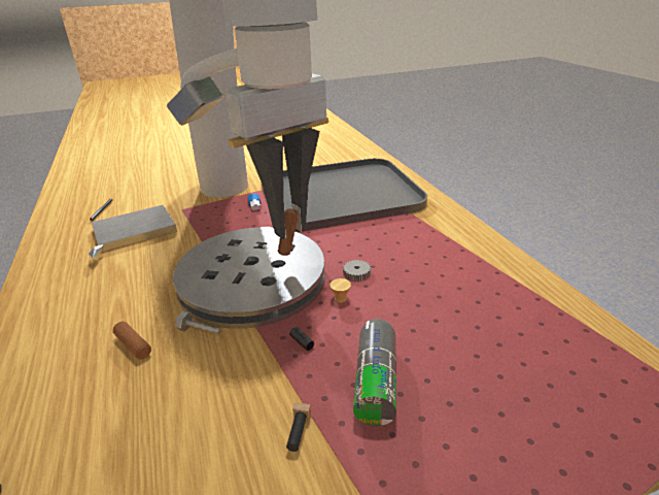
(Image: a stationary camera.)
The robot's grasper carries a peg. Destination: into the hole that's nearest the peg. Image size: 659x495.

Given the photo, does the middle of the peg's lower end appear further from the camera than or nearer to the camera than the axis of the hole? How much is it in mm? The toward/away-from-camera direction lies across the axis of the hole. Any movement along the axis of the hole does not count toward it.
6.1 mm nearer

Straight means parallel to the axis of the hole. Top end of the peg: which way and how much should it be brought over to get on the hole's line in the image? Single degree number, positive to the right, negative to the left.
-14.6°
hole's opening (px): [278, 263]
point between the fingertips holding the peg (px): [290, 232]
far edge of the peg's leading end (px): [283, 251]
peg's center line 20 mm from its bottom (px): [286, 236]
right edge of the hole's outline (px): [286, 262]
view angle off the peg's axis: 62.1°
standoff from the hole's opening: 15.5 mm
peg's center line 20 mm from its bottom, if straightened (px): [281, 236]
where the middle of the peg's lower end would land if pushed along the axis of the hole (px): [284, 266]
